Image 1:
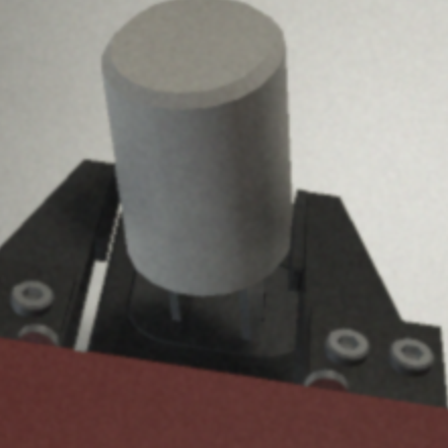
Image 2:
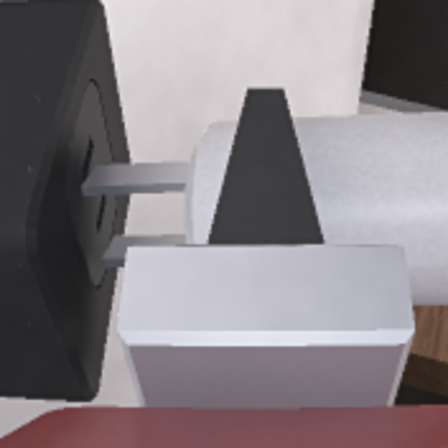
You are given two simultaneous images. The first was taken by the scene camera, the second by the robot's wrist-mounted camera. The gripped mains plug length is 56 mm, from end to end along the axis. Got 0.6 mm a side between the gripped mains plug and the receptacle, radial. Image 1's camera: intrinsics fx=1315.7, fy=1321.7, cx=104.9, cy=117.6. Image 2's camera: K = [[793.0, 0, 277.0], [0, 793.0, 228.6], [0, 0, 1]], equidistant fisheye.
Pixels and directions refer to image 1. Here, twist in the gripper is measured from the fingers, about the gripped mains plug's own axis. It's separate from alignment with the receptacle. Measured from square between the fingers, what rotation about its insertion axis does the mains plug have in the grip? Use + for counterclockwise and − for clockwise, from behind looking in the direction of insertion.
-17°

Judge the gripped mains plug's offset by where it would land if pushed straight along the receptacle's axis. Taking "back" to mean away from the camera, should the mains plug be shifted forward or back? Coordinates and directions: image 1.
back

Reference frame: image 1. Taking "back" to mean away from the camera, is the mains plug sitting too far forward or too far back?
too far forward

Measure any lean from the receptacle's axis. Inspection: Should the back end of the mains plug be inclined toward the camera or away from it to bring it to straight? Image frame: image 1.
The back end should be inclined 5° away from the camera.

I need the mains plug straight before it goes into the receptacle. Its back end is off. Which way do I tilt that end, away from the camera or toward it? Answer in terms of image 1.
Away from the camera.

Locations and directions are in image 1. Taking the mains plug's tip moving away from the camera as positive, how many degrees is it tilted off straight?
5°

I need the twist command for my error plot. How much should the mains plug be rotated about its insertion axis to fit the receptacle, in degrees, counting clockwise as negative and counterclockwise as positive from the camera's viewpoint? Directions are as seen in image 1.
18°

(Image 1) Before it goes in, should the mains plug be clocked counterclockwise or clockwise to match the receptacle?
counterclockwise

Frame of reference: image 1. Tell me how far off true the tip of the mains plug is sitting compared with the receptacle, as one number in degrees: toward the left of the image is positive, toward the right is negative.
-10°

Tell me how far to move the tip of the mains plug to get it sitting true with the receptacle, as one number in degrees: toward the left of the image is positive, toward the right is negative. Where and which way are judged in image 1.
10°

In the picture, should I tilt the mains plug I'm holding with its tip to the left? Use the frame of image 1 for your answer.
Yes
